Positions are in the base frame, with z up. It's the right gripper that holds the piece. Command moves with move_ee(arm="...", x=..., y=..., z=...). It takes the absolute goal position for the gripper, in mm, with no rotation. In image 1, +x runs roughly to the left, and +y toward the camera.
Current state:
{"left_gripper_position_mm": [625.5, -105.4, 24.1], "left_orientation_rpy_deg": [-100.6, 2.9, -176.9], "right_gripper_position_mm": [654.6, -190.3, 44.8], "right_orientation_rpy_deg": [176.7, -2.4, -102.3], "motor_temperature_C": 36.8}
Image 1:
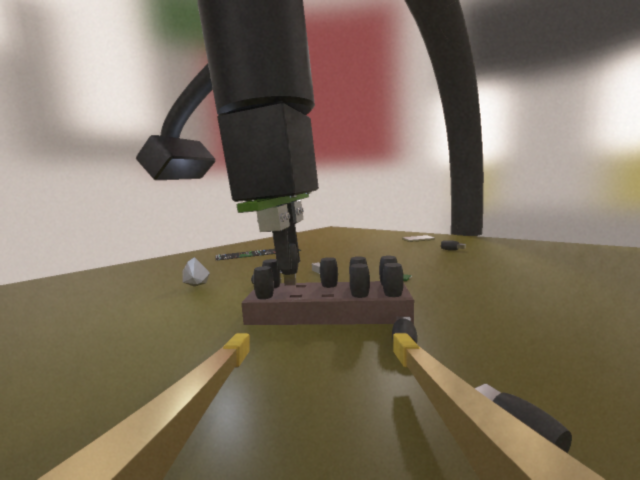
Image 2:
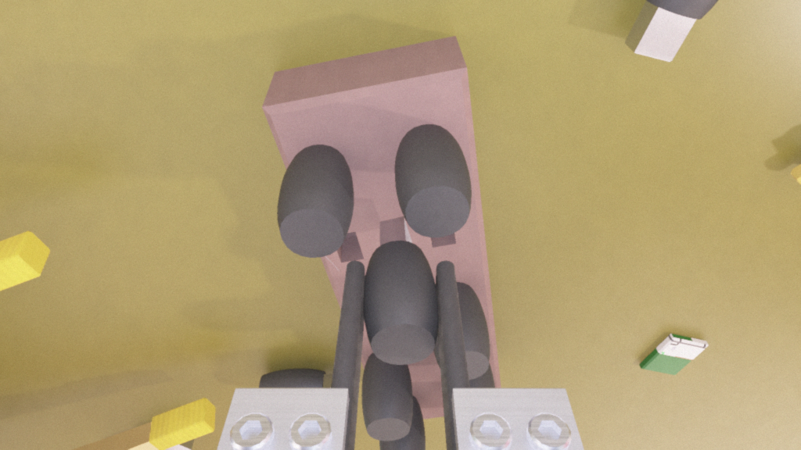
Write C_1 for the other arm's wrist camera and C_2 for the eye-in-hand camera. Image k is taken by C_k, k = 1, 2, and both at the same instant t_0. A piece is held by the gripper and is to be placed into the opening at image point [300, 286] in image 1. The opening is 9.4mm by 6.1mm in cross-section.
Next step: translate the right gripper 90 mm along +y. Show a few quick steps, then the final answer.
Now at [654.6, -190.3, 44.8]
Move by [0.0, 90.0, 0.0]
x: 654.6 + 0.0 = 654.6
y: -190.3 + 90.0 = -100.3
z: 44.8 + 0.0 = 44.8
=> move_ee(arm="right", x=654.6, y=-100.3, z=44.8)
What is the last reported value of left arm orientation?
[-100.6, 2.9, -176.9]
